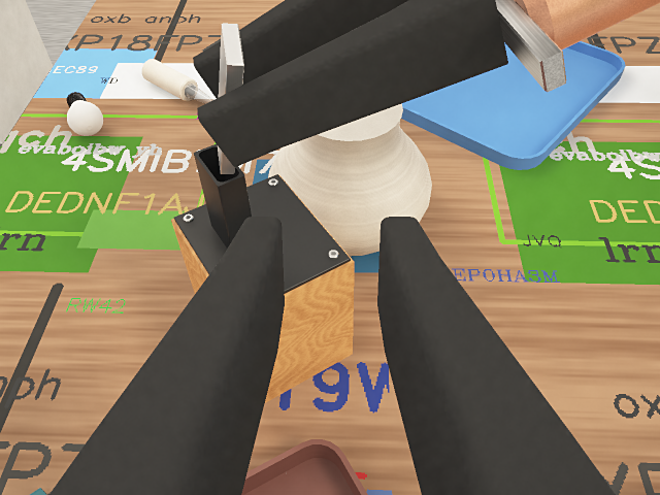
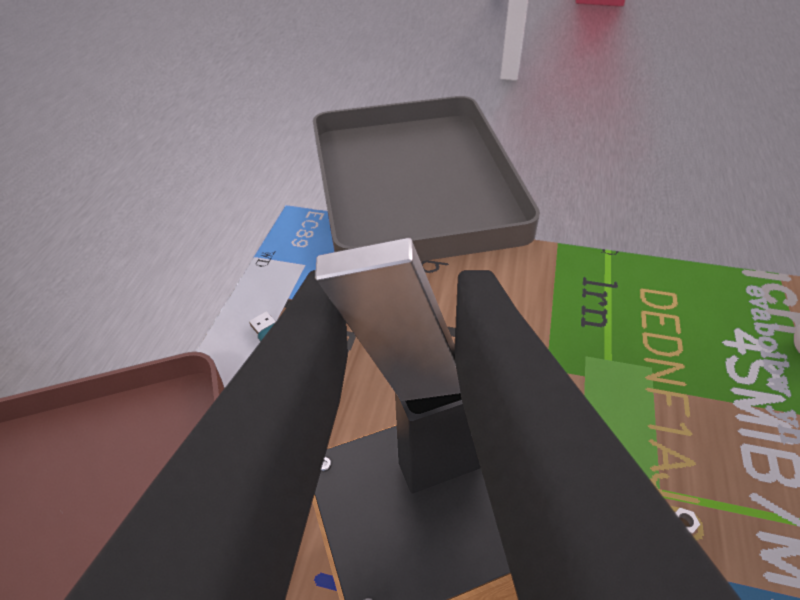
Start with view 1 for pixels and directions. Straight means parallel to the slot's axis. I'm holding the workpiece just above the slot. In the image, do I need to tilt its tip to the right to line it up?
Yes
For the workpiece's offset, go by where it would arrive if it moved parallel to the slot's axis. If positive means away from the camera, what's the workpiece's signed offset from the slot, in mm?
-3.2 mm
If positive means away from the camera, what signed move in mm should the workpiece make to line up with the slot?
+3.2 mm
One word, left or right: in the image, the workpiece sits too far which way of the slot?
right
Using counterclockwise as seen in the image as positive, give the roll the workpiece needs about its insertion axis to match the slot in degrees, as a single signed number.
20.6
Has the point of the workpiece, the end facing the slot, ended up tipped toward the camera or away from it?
Away from it
